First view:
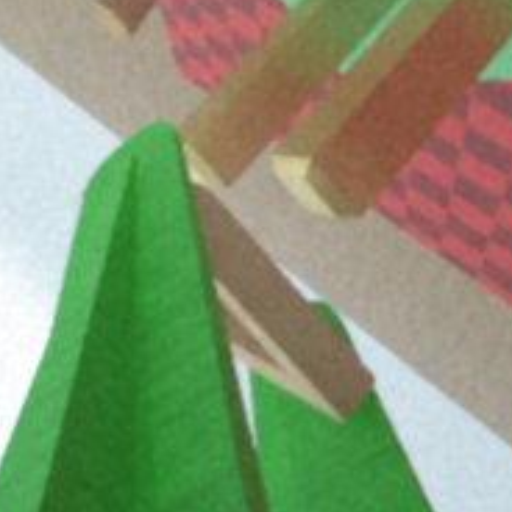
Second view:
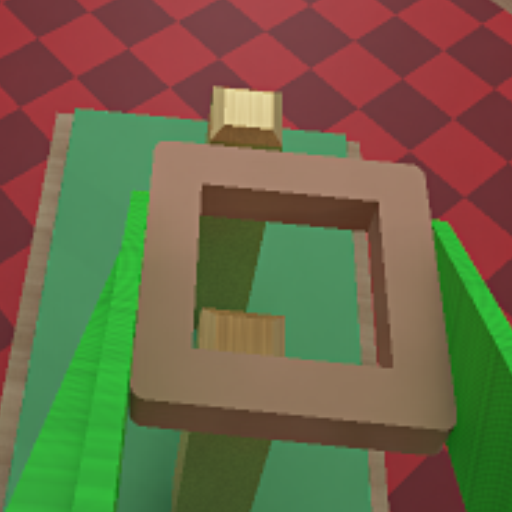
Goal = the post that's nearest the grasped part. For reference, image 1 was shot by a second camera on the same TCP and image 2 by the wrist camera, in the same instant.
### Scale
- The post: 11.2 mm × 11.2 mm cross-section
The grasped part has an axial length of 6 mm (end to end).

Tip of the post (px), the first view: (305, 194)
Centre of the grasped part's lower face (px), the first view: (230, 261)
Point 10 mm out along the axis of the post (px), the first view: (260, 246)
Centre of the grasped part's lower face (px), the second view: (283, 300)
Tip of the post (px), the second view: (243, 343)
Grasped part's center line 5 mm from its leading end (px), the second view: (289, 277)
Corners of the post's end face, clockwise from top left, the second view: (216, 314), (272, 320), (272, 373), (213, 367)
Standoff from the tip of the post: 15 mm
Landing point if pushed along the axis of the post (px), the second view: (266, 361)
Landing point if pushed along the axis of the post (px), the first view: (300, 181)
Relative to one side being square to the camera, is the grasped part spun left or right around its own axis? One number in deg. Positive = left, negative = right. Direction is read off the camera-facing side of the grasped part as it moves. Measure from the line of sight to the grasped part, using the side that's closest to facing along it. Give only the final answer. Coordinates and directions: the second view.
-14
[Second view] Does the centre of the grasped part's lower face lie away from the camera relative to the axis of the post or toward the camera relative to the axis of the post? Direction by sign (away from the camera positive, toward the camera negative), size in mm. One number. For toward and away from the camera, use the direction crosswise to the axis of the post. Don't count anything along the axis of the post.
-2
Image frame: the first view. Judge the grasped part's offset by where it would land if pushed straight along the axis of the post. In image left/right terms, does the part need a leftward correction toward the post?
No
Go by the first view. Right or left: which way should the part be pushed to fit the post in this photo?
It should be pushed to the right.
